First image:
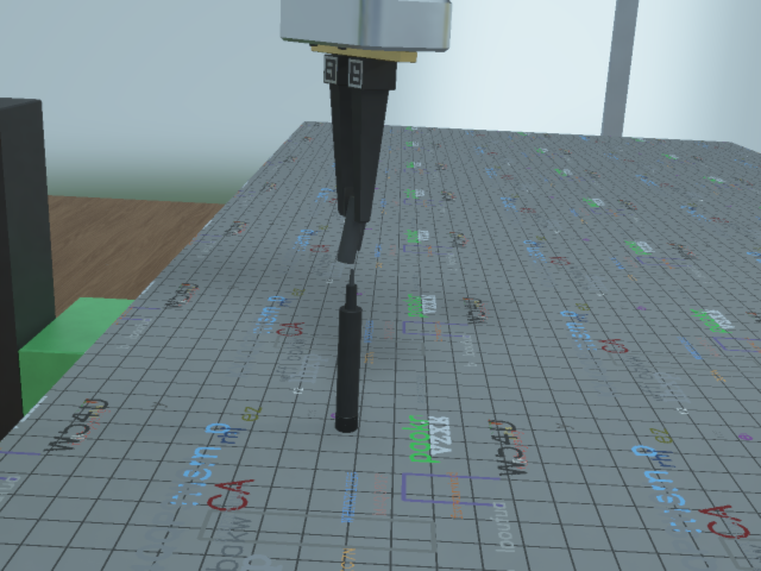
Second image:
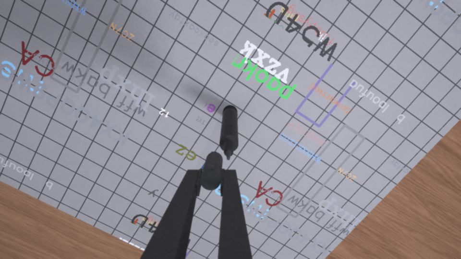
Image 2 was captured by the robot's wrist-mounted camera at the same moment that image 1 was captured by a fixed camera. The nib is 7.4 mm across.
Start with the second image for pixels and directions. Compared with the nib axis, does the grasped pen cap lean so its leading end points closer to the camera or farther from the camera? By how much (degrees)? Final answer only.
Farther, 11 degrees

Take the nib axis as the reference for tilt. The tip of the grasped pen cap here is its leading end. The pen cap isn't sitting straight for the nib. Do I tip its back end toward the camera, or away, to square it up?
Away

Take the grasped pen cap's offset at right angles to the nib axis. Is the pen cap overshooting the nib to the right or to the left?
left

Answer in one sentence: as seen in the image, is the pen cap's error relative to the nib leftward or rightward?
Its error is leftward.
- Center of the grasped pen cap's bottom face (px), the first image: (345, 261)
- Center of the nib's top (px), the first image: (352, 269)
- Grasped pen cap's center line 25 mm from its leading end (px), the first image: (353, 222)
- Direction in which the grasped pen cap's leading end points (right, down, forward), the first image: [-0.21, 0.96, 0.20]
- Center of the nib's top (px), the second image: (228, 158)
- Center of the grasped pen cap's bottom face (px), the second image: (214, 159)
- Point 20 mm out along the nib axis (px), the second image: (227, 173)
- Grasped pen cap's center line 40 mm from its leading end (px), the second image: (210, 180)
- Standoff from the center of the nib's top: 2.4 mm
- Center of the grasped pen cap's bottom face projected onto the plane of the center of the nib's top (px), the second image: (214, 158)
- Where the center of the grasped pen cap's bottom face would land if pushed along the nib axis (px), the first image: (345, 265)

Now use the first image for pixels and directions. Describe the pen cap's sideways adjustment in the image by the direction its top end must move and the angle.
Left, 10°

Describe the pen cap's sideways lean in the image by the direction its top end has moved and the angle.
Right, 10°
